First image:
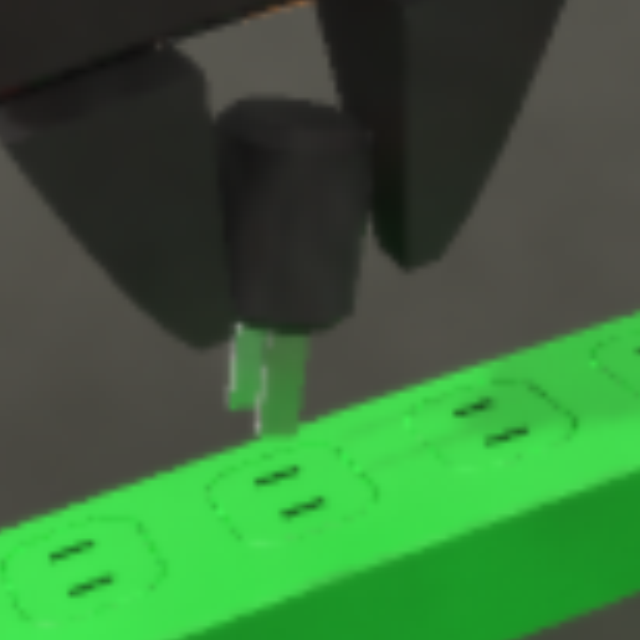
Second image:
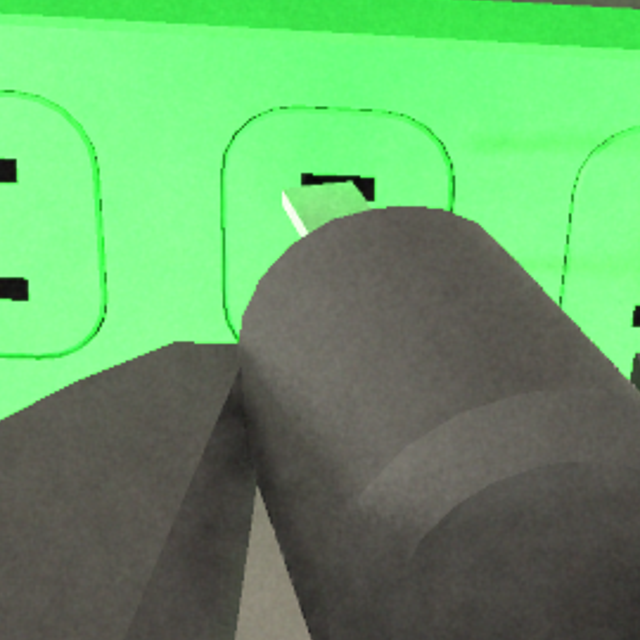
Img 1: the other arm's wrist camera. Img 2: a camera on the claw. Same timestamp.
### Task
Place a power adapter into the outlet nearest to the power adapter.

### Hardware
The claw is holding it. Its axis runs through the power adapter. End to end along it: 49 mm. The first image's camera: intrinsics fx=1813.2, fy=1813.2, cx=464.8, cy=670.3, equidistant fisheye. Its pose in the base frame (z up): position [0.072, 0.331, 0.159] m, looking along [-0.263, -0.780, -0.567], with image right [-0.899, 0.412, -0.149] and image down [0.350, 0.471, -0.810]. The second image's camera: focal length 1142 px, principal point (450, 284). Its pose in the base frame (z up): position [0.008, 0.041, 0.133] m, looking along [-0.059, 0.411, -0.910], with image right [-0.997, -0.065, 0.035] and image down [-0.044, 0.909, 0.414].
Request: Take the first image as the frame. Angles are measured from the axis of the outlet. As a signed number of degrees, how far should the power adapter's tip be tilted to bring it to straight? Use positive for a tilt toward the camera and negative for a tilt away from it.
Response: -2.8°
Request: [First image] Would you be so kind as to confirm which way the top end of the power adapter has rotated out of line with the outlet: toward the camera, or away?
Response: Away
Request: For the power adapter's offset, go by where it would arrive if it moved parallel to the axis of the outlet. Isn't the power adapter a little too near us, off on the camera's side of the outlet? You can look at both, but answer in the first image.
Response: No
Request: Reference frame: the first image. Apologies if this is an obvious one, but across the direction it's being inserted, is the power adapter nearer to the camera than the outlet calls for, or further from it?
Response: further
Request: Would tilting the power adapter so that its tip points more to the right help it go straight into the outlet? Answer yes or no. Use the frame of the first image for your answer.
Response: yes
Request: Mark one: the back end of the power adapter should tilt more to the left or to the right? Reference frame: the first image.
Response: left
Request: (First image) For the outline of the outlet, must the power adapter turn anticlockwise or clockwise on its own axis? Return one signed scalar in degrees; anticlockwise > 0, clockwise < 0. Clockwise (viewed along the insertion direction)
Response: -2.4
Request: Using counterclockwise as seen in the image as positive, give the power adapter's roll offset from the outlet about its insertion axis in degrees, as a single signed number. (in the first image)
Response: 2.4
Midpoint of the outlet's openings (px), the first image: (290, 492)
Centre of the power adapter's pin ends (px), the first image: (260, 422)
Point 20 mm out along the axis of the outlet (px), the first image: (264, 378)
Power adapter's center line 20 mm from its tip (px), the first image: (274, 300)
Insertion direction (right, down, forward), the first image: [0.15, 0.81, 0.57]
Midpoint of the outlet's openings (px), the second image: (336, 246)
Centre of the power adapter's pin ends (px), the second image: (317, 256)
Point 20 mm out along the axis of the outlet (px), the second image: (323, 336)
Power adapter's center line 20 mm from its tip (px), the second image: (381, 363)
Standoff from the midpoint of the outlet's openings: 11.5 mm
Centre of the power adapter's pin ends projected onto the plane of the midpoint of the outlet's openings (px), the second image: (325, 211)
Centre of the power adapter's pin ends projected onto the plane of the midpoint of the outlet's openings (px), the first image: (275, 485)
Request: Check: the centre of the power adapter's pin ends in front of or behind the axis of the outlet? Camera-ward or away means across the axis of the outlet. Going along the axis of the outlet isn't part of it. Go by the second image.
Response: In front
